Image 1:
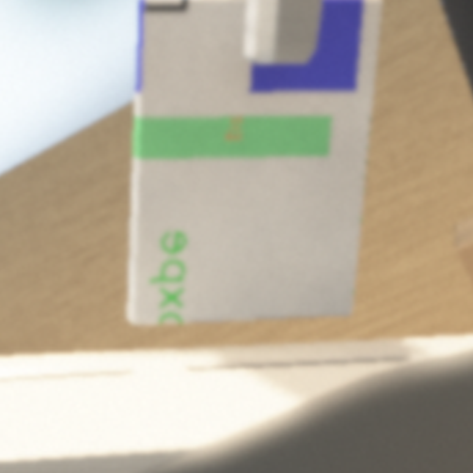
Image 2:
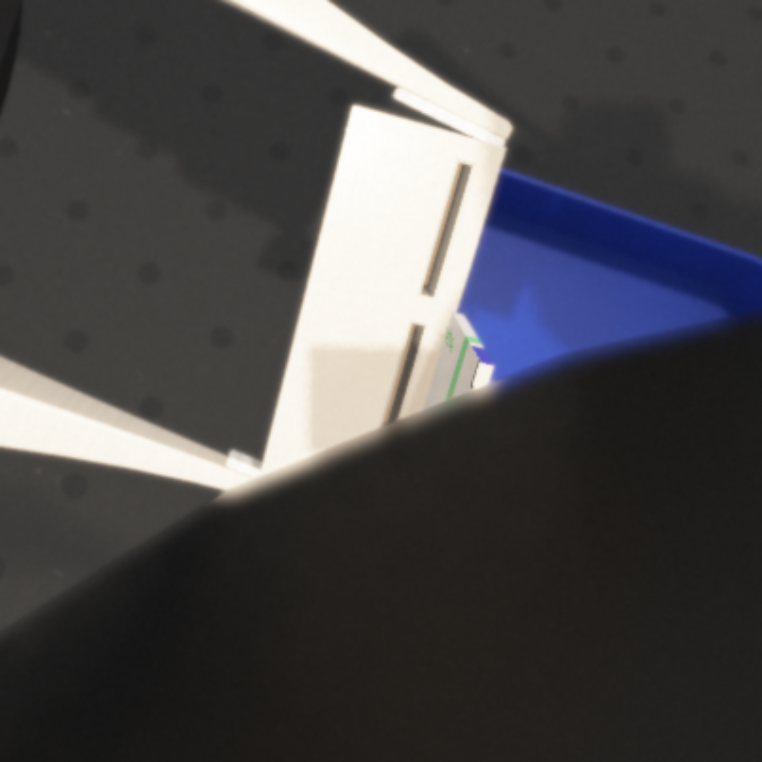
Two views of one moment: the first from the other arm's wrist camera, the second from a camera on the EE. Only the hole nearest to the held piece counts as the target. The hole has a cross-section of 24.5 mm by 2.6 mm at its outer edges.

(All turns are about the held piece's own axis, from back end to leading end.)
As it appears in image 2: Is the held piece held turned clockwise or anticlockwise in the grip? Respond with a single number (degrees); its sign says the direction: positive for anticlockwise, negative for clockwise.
-13
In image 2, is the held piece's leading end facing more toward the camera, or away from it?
Away
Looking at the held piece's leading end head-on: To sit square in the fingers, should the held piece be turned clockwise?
Yes
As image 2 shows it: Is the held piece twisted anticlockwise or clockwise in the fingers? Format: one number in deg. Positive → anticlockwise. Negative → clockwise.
-13
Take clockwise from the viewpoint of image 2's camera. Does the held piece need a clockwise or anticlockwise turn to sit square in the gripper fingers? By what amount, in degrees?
Anticlockwise, 13°
